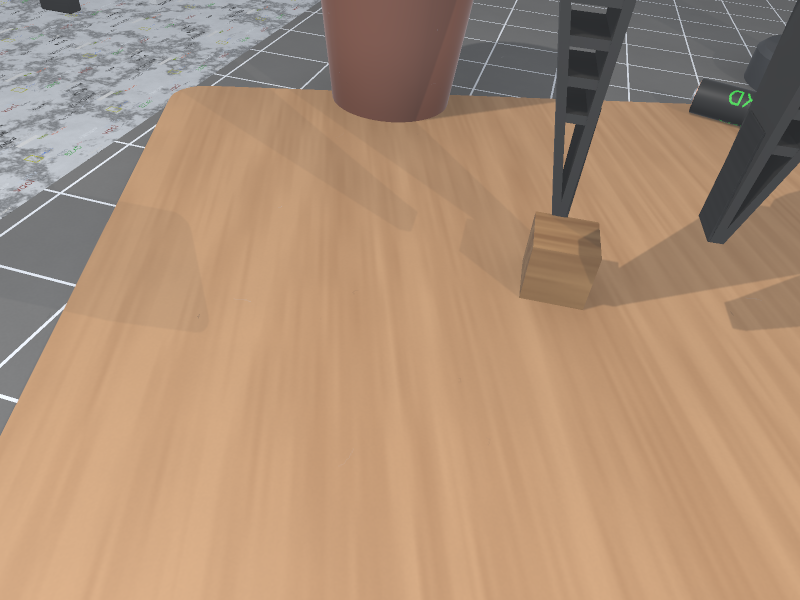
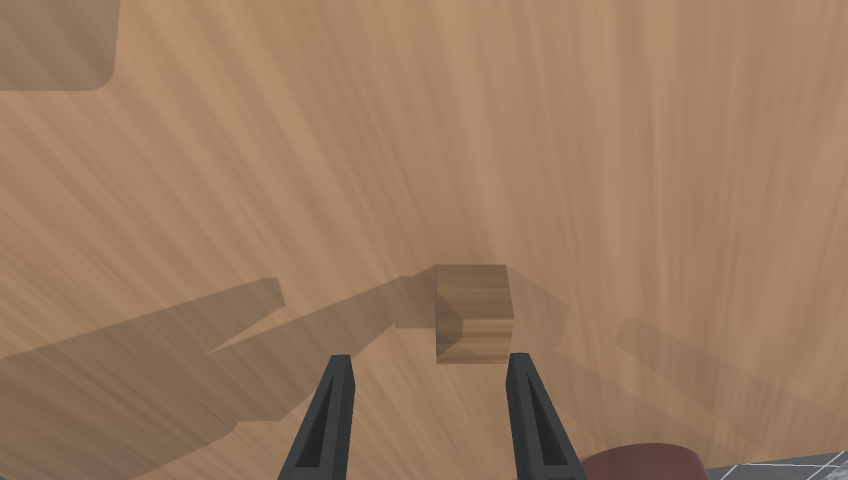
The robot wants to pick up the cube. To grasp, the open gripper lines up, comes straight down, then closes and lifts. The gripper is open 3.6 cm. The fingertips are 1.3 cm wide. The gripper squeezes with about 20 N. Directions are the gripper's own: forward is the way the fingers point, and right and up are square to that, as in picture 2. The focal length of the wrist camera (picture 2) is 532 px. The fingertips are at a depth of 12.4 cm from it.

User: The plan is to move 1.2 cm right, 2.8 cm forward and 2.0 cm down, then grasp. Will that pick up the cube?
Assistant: Yes.

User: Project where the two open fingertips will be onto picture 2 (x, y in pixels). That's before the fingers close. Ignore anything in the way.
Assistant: (409, 327) and (530, 326)

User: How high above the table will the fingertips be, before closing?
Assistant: 1.3 cm
